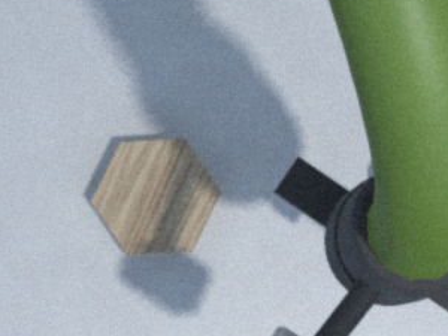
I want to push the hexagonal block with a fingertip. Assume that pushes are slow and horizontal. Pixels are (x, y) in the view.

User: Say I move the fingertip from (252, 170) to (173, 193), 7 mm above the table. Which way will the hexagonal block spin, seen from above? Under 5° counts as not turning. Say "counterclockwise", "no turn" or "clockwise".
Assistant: no turn
